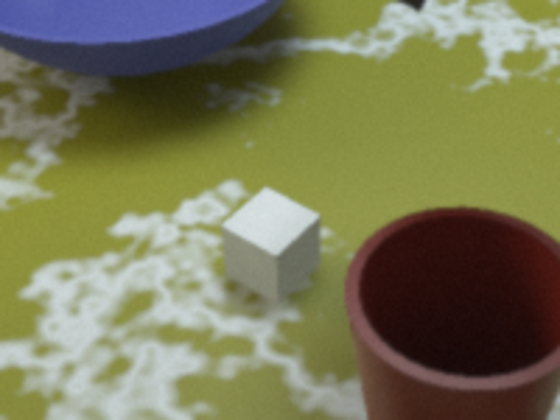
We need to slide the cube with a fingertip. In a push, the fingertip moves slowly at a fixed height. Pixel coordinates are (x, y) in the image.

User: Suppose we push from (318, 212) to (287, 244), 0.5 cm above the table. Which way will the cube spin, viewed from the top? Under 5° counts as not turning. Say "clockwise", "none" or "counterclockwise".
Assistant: none
